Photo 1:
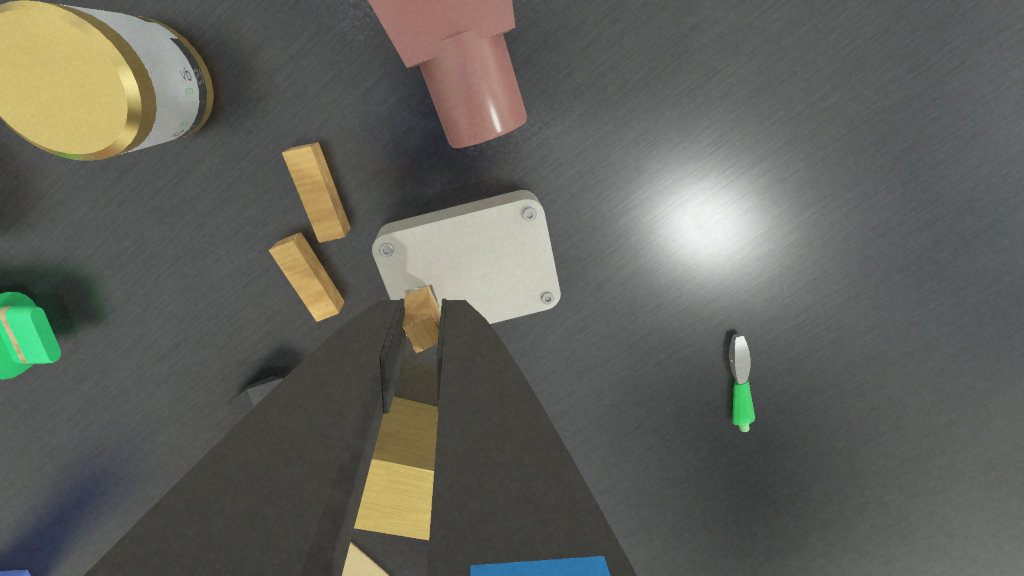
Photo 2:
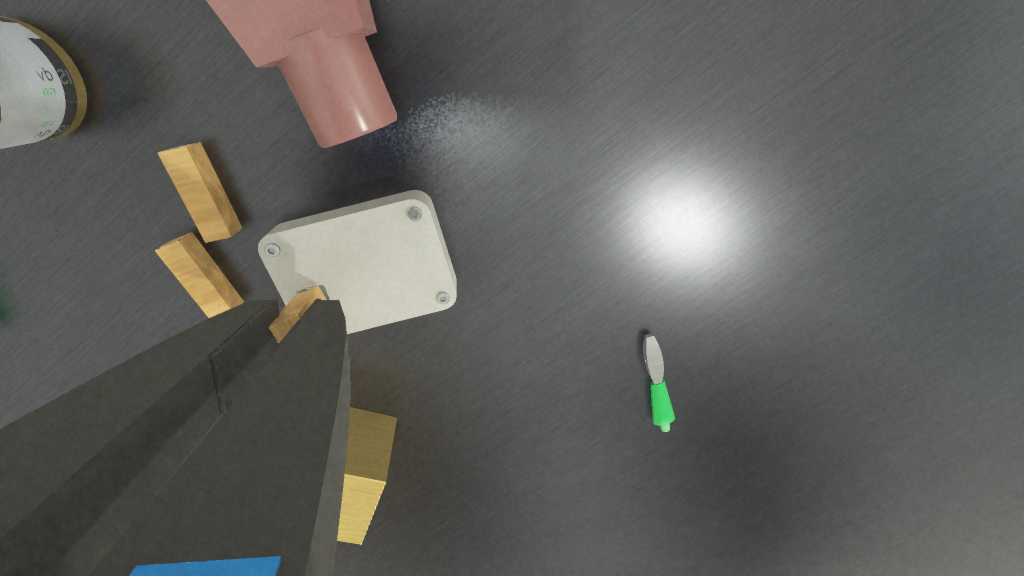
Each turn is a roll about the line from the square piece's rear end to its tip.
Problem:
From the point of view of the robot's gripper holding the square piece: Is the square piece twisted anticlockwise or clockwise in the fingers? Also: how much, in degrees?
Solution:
anticlockwise, 23°
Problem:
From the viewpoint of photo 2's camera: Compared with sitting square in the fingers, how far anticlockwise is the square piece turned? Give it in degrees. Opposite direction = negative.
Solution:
23
